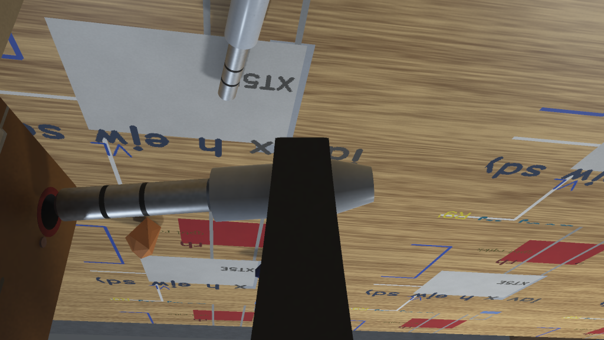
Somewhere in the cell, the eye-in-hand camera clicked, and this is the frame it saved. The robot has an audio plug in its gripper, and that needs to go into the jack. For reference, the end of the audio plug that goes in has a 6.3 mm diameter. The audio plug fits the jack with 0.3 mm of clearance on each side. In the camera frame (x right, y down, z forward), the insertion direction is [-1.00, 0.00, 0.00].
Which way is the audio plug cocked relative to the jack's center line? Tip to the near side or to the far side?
far side

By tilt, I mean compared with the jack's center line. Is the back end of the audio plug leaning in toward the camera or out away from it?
toward

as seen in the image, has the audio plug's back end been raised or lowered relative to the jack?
it's been raised.

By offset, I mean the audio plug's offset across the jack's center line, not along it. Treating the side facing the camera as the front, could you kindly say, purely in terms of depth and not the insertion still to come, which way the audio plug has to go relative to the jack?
Toward the back

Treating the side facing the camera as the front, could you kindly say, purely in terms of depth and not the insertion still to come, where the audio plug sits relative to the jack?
In front of it
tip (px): [60, 205]
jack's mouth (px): [50, 211]
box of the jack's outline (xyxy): [40, 194, 58, 229]
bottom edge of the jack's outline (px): [49, 229]
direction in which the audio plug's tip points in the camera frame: [-1.00, 0.07, 0.04]
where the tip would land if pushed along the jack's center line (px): [44, 205]
